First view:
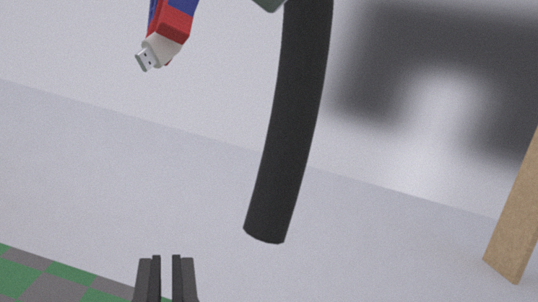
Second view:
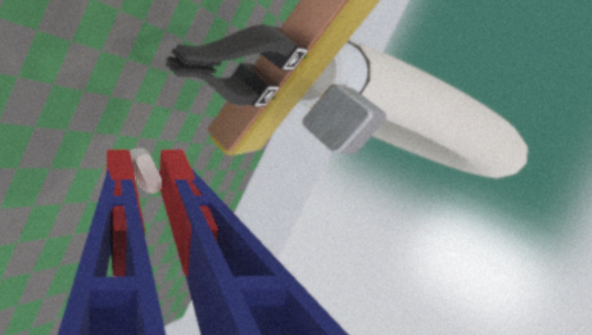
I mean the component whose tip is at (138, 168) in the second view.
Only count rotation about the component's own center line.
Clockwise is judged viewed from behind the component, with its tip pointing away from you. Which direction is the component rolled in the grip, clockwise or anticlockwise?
Anticlockwise

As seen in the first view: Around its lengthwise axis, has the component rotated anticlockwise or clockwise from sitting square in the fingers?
Clockwise

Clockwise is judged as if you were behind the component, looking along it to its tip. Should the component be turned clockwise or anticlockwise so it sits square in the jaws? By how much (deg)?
Clockwise, 26 degrees
